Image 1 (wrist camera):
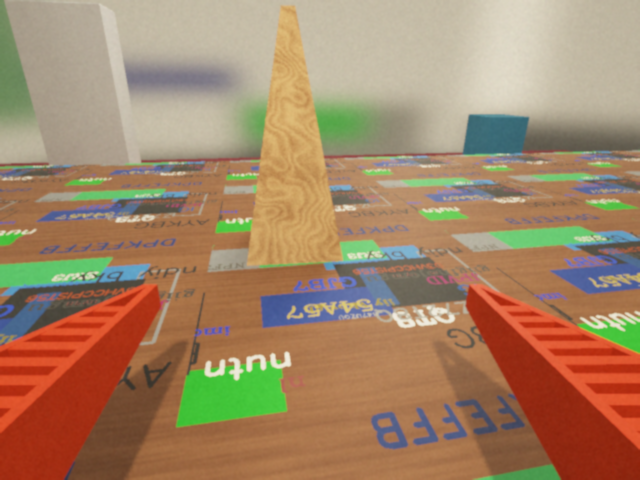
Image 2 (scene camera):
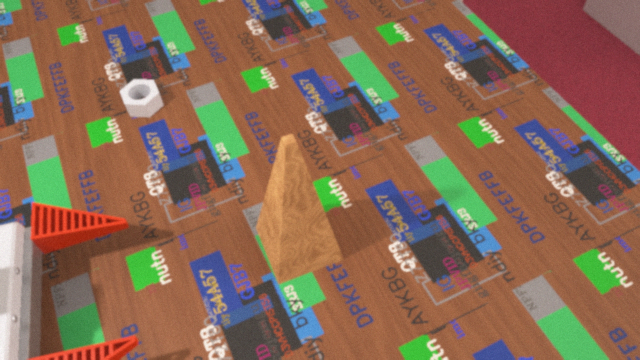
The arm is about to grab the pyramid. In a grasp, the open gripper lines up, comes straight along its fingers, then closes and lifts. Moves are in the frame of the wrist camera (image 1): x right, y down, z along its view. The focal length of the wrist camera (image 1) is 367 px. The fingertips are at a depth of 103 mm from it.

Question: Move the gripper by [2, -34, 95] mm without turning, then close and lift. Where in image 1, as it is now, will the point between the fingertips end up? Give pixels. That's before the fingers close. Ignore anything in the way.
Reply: [320, 206]

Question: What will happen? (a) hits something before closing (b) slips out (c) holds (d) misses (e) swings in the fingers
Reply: b

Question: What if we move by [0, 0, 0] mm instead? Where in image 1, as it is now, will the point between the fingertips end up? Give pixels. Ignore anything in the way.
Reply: [314, 296]

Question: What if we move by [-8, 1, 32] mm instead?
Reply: [292, 284]
